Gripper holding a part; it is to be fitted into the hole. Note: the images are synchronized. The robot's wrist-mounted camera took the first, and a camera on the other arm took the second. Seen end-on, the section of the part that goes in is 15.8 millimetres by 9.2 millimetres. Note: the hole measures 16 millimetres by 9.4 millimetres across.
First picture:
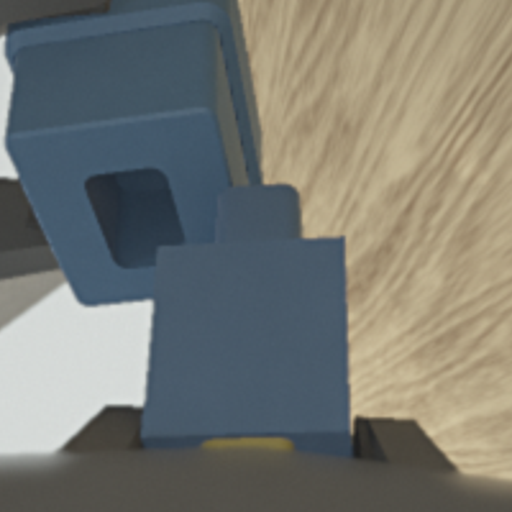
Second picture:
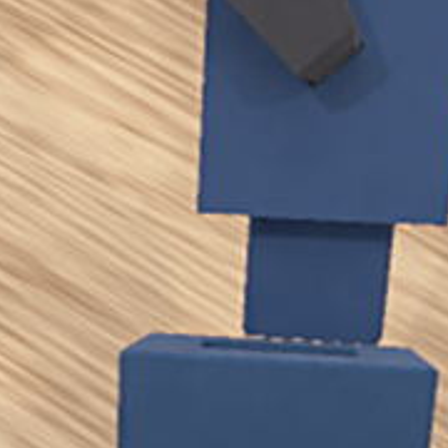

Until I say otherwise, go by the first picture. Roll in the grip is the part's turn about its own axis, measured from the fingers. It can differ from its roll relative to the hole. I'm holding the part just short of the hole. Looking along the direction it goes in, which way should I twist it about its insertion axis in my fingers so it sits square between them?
Clockwise
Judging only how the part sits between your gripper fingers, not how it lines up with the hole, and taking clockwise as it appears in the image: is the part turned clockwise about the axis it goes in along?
No
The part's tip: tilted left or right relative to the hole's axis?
Right
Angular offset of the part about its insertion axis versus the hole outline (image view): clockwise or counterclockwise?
clockwise
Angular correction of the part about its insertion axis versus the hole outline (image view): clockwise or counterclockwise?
counterclockwise
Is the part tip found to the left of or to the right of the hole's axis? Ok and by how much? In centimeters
Right, 1.45 cm
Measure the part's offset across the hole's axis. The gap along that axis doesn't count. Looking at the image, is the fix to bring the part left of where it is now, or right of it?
The fix is to bring it left.
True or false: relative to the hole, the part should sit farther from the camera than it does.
False
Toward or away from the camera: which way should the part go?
Toward the camera
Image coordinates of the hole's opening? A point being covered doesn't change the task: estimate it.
(138, 221)
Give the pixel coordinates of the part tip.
(263, 230)
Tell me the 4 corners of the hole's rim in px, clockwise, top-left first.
(79, 176), (163, 165), (192, 261), (117, 270)
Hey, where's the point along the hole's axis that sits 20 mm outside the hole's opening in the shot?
(131, 363)
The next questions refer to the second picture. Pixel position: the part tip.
(311, 336)
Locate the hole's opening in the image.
(278, 348)
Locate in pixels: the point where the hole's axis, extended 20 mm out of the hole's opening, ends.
(294, 136)
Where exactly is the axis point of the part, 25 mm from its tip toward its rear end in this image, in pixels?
(332, 97)
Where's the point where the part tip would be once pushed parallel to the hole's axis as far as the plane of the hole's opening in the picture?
(311, 339)
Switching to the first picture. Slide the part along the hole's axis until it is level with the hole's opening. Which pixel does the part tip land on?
(263, 228)
